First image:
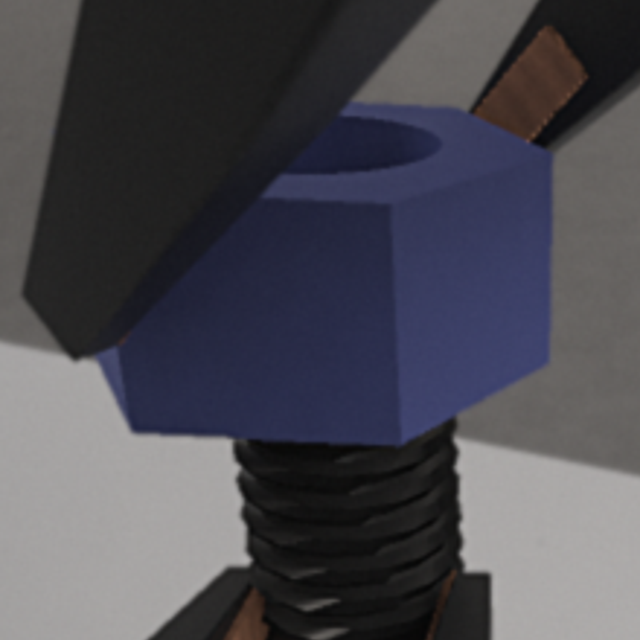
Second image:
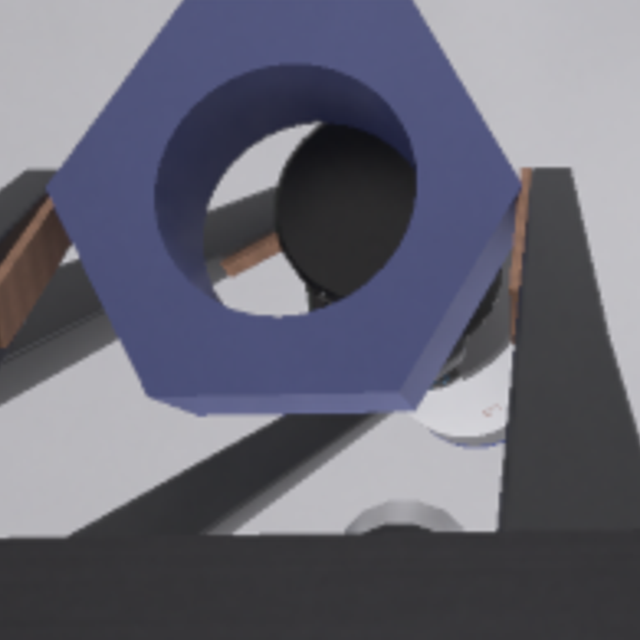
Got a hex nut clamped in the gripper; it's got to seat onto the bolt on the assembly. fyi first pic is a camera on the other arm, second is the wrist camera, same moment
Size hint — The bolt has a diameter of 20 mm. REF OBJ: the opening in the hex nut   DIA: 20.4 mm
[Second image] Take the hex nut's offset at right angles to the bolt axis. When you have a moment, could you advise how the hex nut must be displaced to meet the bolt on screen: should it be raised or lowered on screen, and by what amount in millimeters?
Raised, 3 mm
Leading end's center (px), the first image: (320, 356)
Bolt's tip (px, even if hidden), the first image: (337, 338)
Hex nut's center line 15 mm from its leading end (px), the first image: (305, 168)
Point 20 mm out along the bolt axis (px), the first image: (314, 97)
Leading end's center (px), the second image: (318, 231)
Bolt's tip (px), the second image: (377, 201)
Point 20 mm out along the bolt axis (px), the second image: (342, 142)
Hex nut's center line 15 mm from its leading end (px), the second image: (291, 191)
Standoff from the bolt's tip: 1 mm
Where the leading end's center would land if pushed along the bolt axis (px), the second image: (319, 233)
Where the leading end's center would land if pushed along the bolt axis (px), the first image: (321, 366)
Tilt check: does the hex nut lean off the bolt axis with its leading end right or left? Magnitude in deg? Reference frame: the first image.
Left, 1 degree
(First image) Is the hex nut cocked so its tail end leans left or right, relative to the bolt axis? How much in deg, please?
Right, 1 degree
